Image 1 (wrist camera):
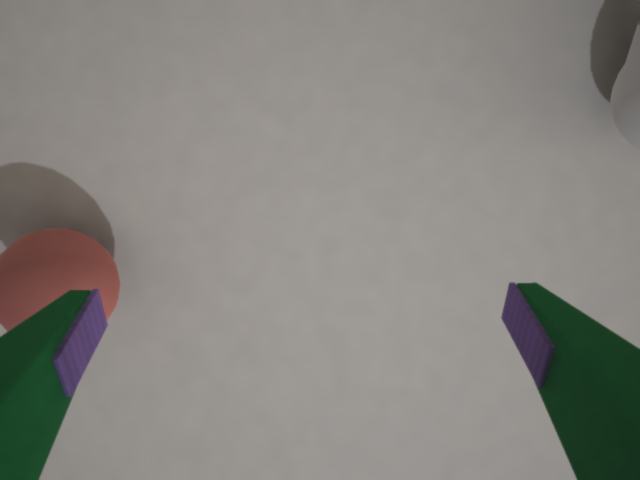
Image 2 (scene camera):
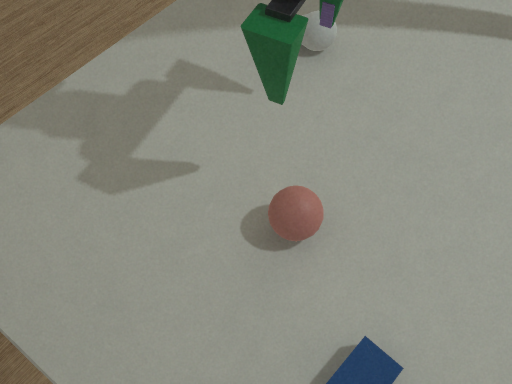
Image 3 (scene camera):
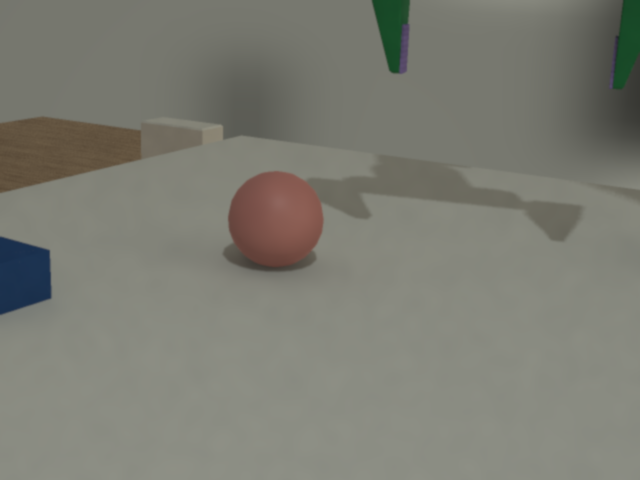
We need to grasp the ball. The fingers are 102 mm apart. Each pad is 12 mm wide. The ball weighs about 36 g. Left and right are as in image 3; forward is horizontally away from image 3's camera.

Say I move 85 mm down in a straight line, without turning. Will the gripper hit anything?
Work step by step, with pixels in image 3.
Path of the gripper's tip: [503, 80] to [489, 242]
Height above the table: 97 mm to 12 mm
Nothing is in the way.
Answer: No
